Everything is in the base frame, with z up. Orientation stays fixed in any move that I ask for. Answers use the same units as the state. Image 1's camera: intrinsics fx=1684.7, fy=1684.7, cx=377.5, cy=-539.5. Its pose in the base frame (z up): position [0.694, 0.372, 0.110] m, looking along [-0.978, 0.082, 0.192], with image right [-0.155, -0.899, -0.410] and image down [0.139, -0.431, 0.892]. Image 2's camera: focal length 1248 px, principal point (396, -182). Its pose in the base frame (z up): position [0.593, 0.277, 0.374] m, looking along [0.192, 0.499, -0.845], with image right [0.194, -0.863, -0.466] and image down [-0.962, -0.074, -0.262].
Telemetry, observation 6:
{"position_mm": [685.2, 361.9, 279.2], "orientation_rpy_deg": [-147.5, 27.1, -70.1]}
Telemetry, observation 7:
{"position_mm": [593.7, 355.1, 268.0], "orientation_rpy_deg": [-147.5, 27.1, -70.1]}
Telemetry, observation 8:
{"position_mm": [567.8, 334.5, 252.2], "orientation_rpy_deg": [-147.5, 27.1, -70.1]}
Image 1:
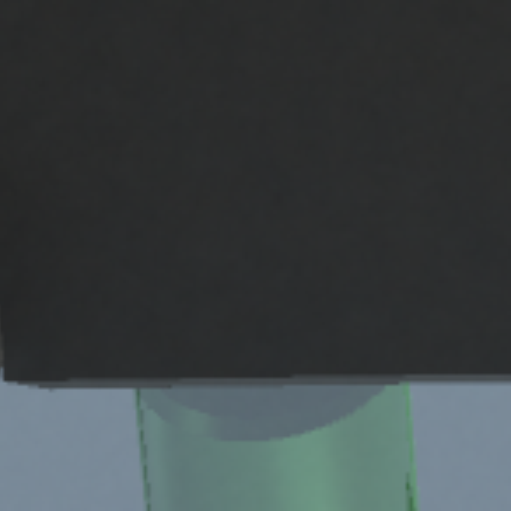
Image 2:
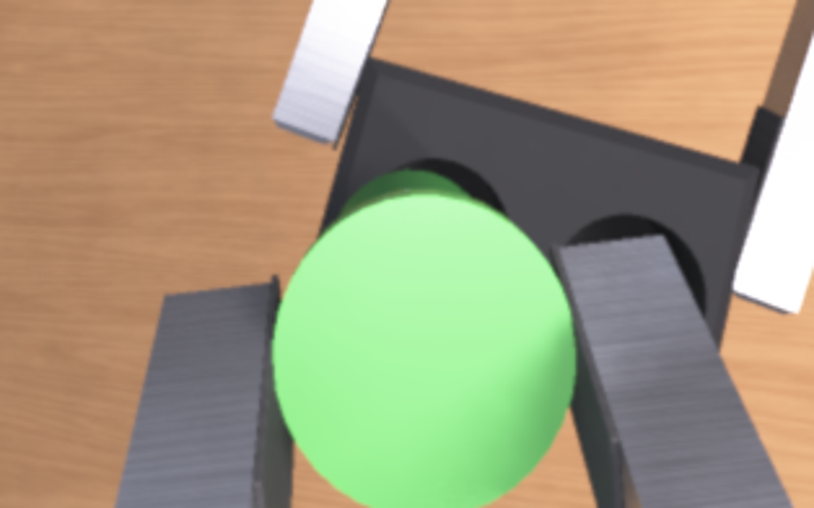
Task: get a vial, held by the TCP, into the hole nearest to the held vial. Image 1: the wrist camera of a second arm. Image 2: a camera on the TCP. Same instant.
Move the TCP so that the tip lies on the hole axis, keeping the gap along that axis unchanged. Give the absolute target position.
[568.8, 331.4, 250.5]

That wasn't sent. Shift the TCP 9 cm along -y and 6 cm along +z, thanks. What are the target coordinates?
[567.8, 244.5, 312.2]
